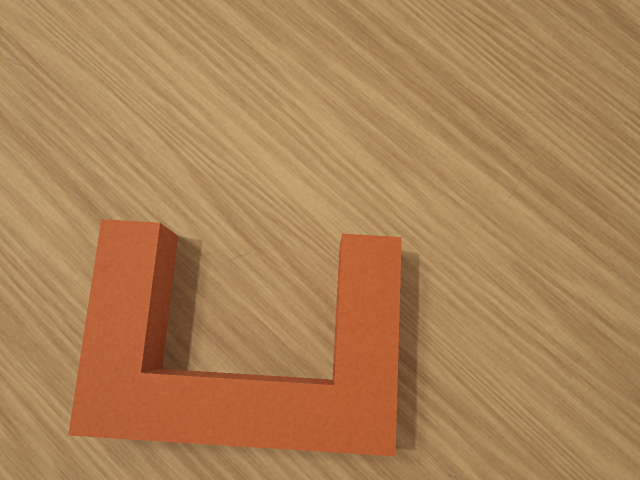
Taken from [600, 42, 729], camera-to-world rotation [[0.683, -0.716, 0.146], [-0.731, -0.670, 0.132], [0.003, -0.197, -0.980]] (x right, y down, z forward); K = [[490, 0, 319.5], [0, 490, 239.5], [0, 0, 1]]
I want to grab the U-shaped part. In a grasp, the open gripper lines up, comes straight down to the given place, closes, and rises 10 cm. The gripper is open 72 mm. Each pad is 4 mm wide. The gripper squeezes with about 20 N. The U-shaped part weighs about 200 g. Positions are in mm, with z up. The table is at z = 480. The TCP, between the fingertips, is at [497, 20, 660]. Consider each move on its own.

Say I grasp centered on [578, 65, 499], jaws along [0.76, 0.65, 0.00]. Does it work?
No

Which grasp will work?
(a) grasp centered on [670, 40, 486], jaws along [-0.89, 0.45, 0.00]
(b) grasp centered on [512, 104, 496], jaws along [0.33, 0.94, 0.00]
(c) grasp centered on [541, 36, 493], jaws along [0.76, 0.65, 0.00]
(c)

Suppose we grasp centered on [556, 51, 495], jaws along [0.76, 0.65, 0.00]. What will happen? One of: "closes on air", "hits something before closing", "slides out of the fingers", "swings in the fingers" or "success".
success

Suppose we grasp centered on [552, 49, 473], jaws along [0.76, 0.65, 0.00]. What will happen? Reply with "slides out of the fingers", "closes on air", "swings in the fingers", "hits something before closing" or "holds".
hits something before closing

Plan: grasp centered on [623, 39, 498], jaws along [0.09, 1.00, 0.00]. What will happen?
It swings in the fingers, since they grip too far from its center of mass.

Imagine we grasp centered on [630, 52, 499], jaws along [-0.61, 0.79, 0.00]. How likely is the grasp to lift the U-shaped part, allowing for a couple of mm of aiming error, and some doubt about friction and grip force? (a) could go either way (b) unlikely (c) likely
c

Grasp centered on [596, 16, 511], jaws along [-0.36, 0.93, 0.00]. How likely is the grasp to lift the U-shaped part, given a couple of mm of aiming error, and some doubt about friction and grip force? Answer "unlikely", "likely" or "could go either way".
could go either way
